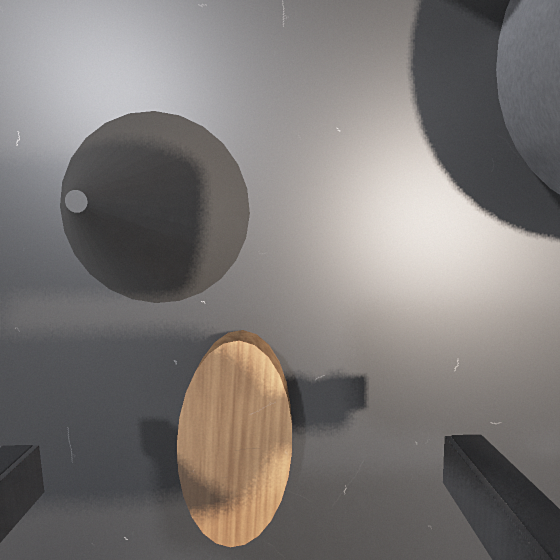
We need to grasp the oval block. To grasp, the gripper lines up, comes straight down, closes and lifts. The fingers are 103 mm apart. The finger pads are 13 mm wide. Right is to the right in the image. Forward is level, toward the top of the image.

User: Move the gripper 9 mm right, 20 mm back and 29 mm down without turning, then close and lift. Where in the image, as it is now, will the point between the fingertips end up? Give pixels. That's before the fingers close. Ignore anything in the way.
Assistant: [278, 466]

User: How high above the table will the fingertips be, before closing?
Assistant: 17 mm

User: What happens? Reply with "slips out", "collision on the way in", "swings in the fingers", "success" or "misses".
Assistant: misses

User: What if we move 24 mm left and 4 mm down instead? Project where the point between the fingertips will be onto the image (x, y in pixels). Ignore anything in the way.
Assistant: [155, 456]

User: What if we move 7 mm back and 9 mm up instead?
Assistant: [240, 514]
